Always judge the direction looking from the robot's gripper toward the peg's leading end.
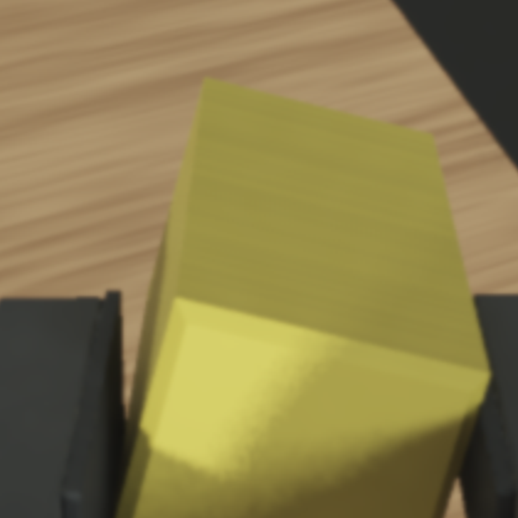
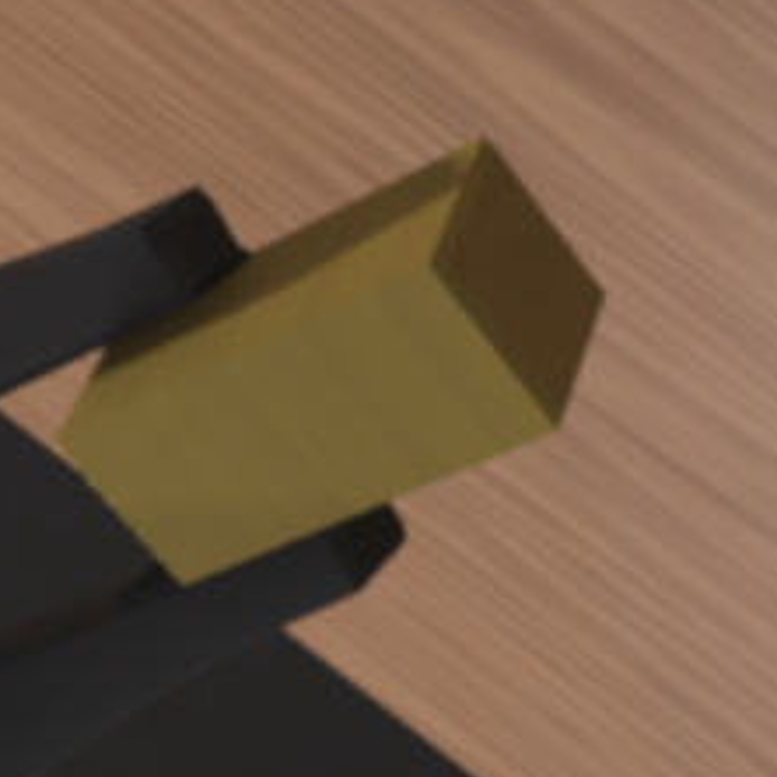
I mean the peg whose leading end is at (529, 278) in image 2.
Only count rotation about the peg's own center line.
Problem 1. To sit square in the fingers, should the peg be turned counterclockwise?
yes

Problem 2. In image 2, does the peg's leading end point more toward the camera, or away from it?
toward

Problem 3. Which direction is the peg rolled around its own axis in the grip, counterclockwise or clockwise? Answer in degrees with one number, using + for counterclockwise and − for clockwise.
-15

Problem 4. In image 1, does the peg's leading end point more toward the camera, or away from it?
away
